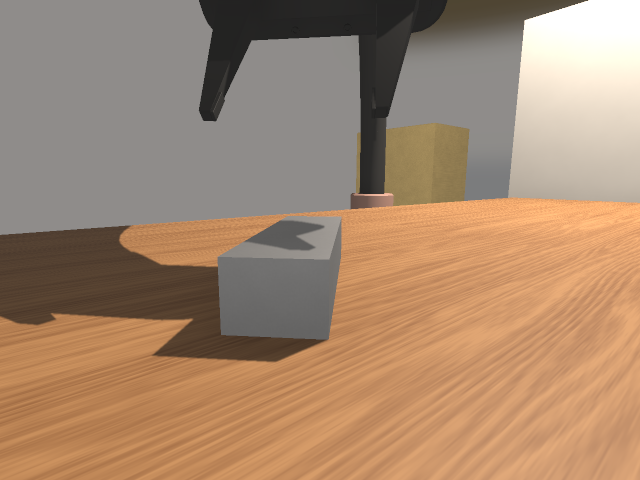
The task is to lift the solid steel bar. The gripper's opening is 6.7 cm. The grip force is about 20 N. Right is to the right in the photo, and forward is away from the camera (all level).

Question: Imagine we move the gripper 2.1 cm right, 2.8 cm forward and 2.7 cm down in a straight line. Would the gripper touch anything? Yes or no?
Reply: No
